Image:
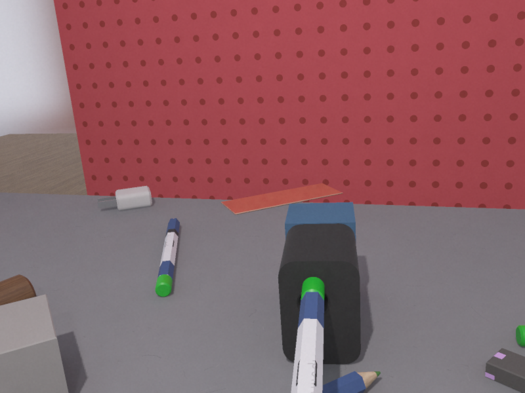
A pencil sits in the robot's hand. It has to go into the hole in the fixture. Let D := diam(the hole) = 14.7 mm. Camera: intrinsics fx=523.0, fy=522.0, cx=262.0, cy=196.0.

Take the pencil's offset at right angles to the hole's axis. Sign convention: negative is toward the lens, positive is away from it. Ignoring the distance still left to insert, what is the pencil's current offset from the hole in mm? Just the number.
-9.6
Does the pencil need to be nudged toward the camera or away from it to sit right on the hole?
Away from it
